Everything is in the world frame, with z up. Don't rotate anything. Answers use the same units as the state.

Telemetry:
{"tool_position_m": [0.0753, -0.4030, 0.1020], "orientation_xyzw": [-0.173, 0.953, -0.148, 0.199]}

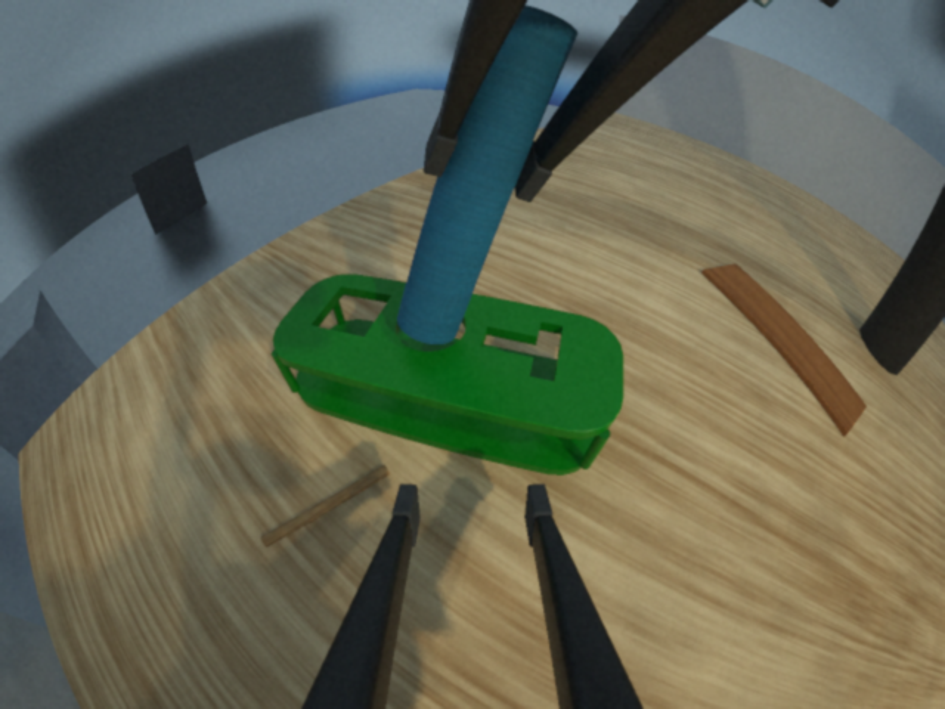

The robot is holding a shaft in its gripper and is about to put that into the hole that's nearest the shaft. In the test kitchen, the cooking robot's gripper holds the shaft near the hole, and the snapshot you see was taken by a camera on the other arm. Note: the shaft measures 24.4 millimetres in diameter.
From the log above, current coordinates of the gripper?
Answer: [0.0753, -0.4030, 0.1020]
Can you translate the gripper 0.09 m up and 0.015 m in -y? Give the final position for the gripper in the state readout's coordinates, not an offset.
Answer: [0.0753, -0.4180, 0.1920]
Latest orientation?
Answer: [-0.173, 0.953, -0.148, 0.199]
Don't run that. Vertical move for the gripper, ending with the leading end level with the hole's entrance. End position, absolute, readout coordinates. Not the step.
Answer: [0.0753, -0.4030, 0.0951]
